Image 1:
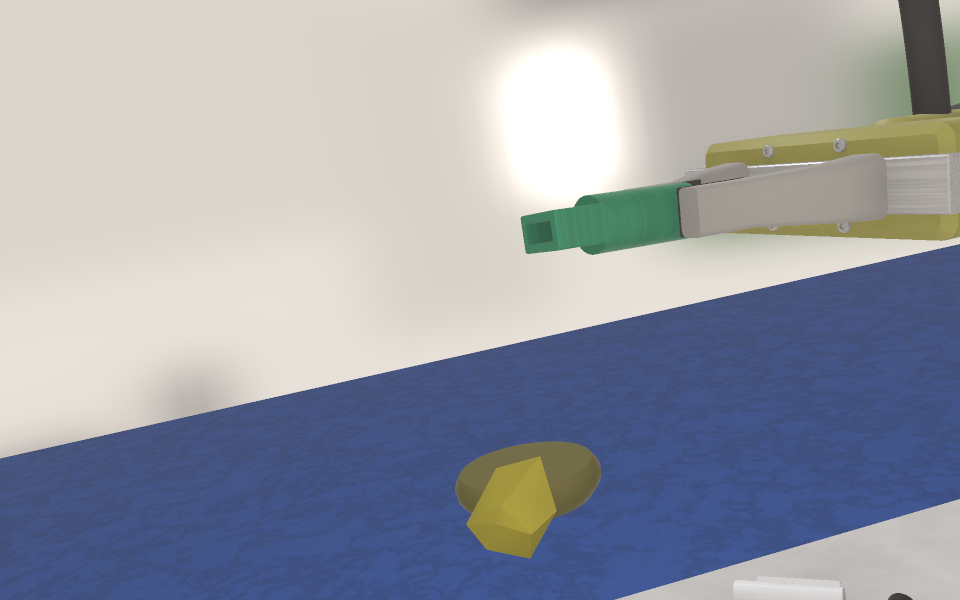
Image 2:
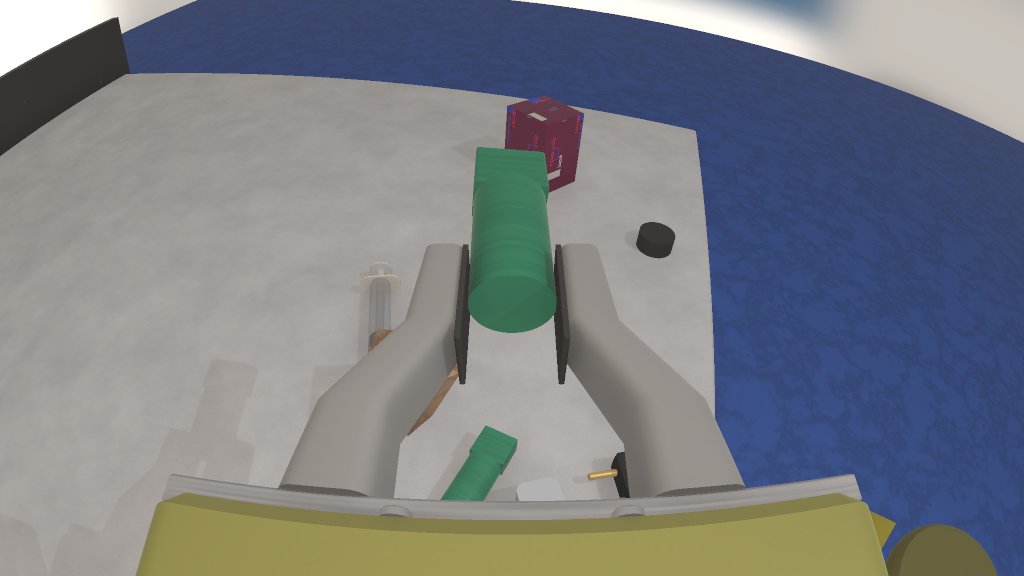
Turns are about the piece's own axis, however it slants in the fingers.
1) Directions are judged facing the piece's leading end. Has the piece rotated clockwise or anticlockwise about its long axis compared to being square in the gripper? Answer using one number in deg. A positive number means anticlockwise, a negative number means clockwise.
6
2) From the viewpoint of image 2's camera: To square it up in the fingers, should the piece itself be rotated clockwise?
No
